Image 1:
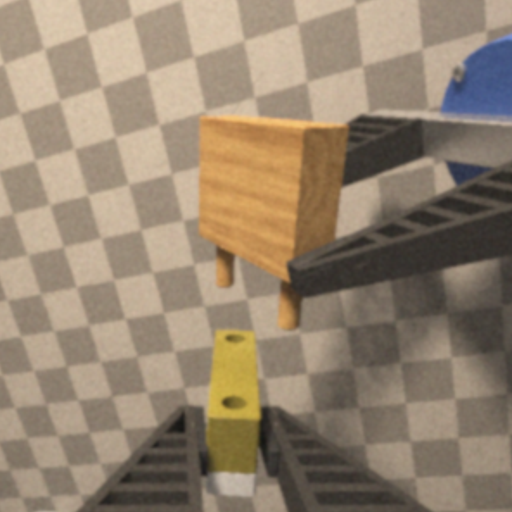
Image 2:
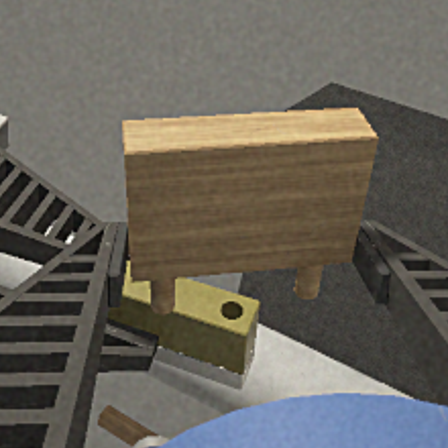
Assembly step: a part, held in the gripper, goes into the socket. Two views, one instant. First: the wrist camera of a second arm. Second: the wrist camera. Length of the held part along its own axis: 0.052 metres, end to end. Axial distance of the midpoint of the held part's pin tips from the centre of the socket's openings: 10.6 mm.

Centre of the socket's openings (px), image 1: [234, 366]
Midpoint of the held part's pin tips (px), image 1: [253, 304]
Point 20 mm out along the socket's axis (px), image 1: [237, 299]
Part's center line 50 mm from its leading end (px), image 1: [263, 127]
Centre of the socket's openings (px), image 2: [169, 290]
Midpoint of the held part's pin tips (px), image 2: [235, 299]
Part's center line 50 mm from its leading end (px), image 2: [248, 135]
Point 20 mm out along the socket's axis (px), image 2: [168, 237]
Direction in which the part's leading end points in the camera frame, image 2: [-0.03, 0.84, 0.54]
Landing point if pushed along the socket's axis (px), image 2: [233, 327]
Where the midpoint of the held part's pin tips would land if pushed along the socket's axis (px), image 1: [251, 336]
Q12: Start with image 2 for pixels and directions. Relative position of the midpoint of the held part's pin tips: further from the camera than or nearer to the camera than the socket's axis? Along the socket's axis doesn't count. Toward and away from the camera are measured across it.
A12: Nearer
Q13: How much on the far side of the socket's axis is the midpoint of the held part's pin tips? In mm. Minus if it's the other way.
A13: -12
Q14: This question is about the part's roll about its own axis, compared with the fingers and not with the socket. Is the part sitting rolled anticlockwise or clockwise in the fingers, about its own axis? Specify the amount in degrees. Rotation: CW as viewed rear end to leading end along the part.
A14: Anticlockwise, 6°
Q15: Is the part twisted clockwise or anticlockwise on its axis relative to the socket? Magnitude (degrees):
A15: Anticlockwise, 30°
